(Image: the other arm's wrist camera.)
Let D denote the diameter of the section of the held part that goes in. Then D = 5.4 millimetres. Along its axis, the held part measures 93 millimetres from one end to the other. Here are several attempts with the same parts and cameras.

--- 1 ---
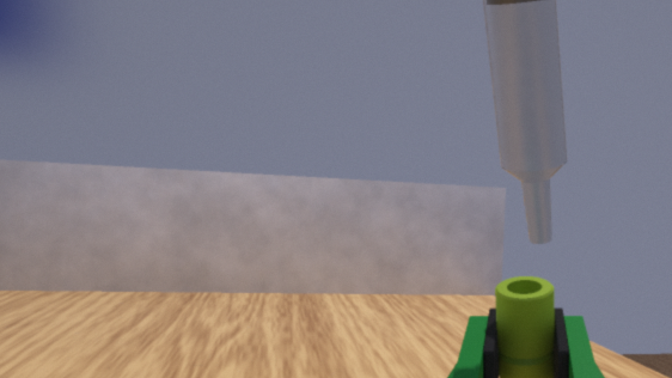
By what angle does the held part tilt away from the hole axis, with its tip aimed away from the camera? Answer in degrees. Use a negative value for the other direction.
-1

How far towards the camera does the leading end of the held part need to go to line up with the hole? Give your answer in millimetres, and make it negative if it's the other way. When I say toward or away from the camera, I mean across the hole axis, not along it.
2

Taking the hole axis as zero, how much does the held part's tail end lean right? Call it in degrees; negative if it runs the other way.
-4
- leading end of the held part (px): [540, 240]
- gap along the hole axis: 9 mm

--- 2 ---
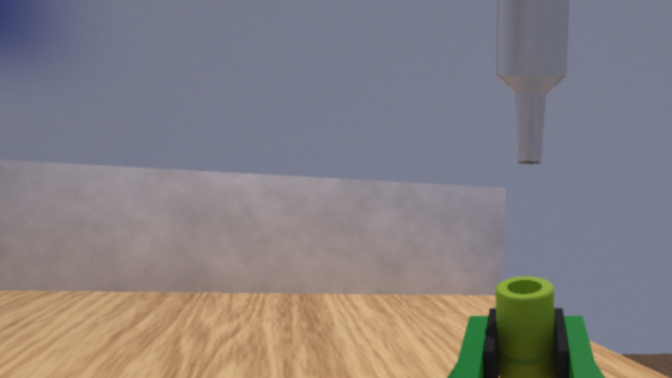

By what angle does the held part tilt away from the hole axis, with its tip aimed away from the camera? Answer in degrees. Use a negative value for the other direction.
-7

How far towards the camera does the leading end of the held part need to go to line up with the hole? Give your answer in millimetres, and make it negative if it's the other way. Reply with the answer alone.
0

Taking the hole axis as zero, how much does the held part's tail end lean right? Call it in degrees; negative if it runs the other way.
3
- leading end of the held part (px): [529, 162]
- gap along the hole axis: 25 mm

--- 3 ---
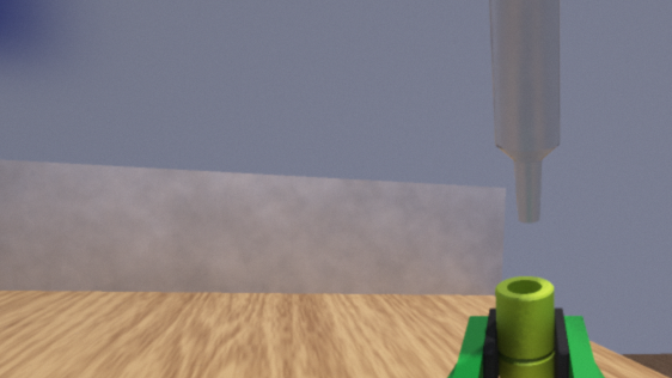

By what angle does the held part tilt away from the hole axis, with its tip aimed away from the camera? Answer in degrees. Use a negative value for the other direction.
0

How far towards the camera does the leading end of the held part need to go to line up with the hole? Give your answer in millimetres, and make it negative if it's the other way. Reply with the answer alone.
7

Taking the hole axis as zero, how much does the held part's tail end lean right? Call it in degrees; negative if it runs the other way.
0
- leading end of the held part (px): [529, 219]
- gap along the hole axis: 11 mm

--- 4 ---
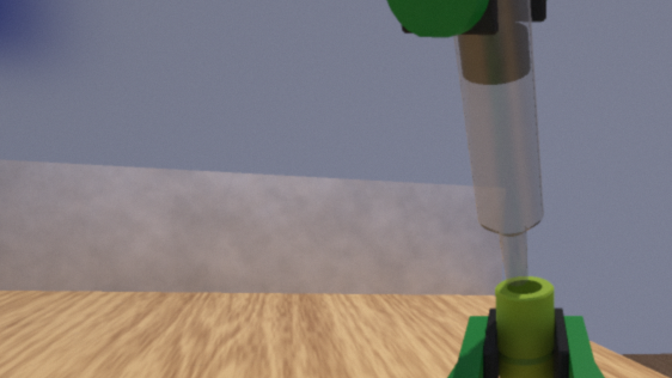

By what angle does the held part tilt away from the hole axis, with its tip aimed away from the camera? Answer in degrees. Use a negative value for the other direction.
14

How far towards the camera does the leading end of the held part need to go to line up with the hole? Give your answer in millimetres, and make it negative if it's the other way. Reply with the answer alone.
2

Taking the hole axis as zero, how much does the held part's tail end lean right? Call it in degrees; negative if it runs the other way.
-3
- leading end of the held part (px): [517, 279]
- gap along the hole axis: 1 mm
